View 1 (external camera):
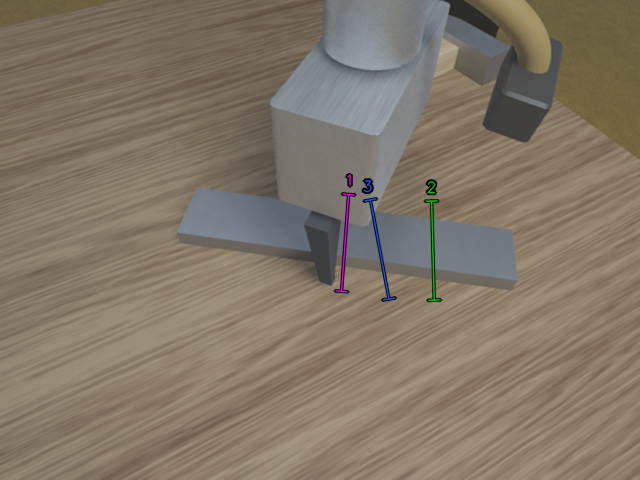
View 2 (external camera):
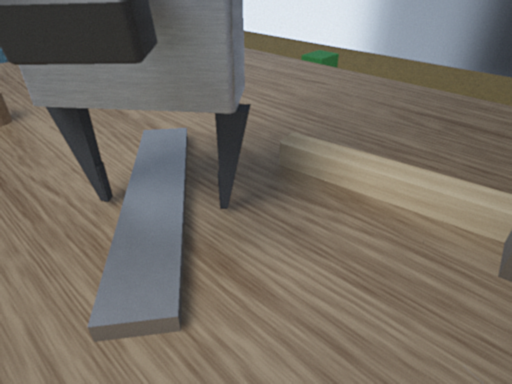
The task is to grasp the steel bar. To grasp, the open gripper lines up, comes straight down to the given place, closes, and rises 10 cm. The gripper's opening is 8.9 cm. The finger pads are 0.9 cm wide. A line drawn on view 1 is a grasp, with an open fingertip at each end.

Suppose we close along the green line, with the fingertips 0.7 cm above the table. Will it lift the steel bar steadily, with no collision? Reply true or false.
false
